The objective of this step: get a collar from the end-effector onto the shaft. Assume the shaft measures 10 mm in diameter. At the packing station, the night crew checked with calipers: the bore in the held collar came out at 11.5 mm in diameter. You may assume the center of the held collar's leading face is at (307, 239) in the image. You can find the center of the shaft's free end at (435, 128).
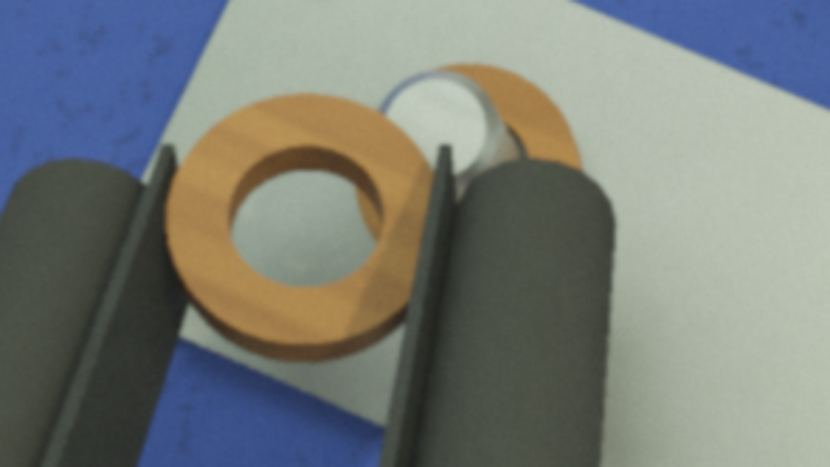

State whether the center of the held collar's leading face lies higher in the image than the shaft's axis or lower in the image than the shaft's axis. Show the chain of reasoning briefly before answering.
Lower end at (307, 239), shaft at (435, 128)
Gap along the axis ≈ 3.5 mm
Pushed straight on, it lands at (316, 245)
Its miss has a component of 117.0 px down in the image
Scale that way ≈ 12.49 px/mm
Offset = 117.0 / 12.49 = 9.4 mm
So: lower
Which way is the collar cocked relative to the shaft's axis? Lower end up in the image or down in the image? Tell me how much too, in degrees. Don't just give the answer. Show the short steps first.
Lower end at (307, 239)
10 mm back along its center line: (305, 189)
If it were straight, that would be at (280, 220)
The difference has a component of 31.7 px up in the image
At about 13.66 px/mm, that's 31.7 / 13.66 = 2.3 mm
Its upper end leans asin(2.3 / 10) = 13° that way, so its lower end points down in the image
So: 13° down
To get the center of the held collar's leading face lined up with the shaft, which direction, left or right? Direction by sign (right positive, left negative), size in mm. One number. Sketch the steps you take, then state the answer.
Lower end at (307, 239), shaft at (435, 128)
Gap along the axis ≈ 3.5 mm
Pushed straight on, it lands at (316, 245)
Its miss has a component of 115.1 px left
Scale that way ≈ 12.65 px/mm
Offset = 115.1 / 12.65 = 9.1 mm
So: 9.1
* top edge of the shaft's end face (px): (436, 79)
